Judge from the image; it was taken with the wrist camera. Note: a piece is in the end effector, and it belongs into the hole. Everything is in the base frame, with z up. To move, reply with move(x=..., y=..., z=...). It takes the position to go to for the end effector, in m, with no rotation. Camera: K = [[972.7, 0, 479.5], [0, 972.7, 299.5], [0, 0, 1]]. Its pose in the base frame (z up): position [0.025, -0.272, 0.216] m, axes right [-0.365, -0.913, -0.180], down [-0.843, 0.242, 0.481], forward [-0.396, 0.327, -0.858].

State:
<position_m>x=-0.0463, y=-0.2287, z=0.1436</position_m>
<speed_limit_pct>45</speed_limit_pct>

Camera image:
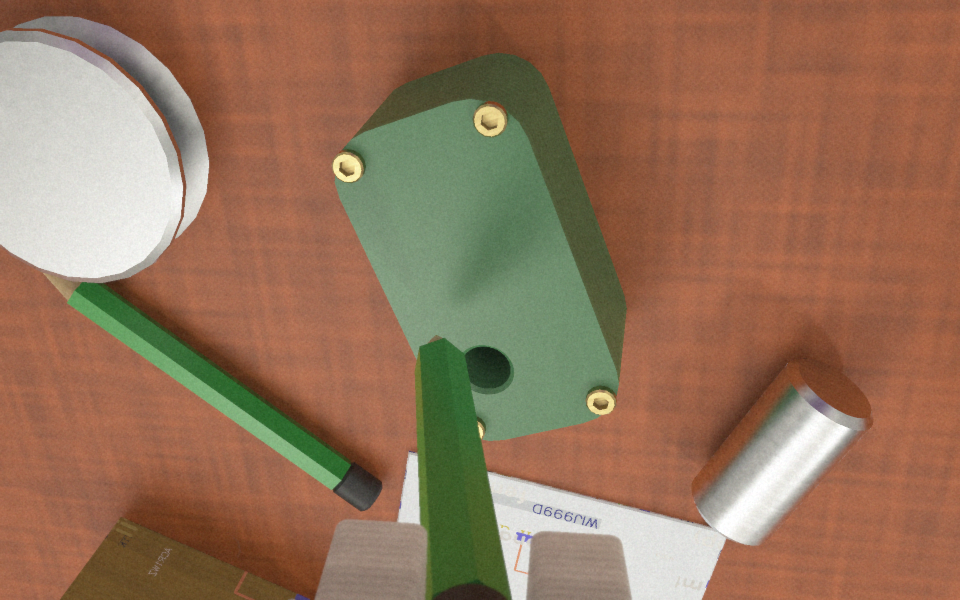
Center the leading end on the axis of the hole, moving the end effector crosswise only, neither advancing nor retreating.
move(x=-0.0609, y=-0.2330, z=0.1436)
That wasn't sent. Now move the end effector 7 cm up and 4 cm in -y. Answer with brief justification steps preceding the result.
Now at x=-0.0463, y=-0.2287, z=0.1436
Move by x=0.0000, y=-0.0400, z=0.0700
x: -0.0463 + 0.0000 = -0.0463
y: -0.2287 - 0.0400 = -0.2687
z: 0.1436 + 0.0700 = 0.2136
So: move(x=-0.0463, y=-0.2687, z=0.2136)
